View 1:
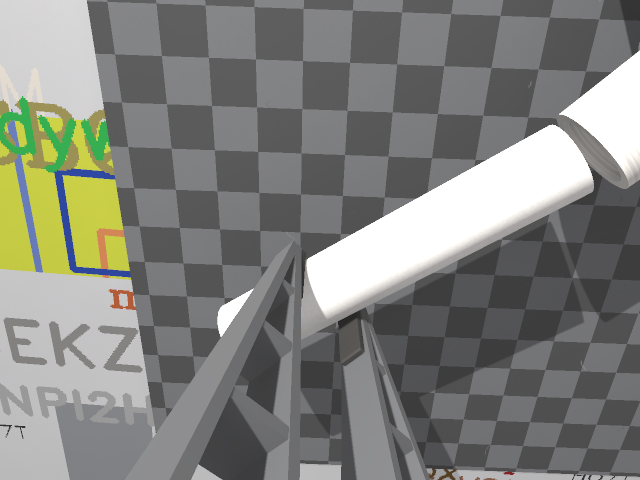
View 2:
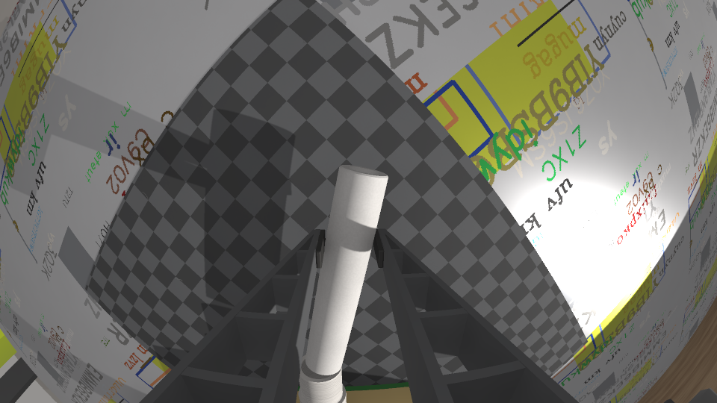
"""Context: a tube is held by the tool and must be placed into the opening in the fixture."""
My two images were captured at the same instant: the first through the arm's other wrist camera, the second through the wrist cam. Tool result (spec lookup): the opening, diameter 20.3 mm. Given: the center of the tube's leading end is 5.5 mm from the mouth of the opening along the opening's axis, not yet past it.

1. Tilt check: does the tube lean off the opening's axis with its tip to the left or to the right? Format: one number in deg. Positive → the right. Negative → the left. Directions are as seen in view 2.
-11

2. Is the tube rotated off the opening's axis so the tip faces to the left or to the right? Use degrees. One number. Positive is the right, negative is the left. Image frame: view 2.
-11

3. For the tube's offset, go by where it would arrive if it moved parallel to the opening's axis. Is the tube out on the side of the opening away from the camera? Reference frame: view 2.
No

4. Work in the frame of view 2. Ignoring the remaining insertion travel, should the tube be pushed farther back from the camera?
Yes.

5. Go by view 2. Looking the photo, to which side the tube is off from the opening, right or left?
Right
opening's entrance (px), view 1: (590, 151)
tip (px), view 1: (569, 159)
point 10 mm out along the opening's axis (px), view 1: (556, 176)
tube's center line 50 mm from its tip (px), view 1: (396, 250)
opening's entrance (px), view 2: (318, 366)
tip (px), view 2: (323, 361)
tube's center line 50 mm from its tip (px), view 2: (339, 288)
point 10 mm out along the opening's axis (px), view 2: (317, 353)
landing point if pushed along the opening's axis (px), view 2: (324, 368)
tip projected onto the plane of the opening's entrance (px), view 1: (588, 144)
